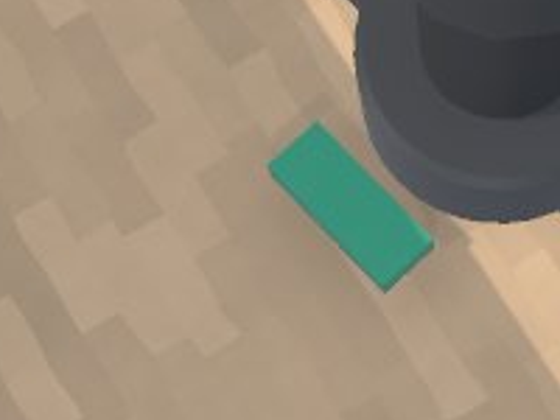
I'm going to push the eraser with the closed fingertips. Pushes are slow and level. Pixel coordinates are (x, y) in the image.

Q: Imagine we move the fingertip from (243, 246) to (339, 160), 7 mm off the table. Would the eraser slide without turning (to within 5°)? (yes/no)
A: no
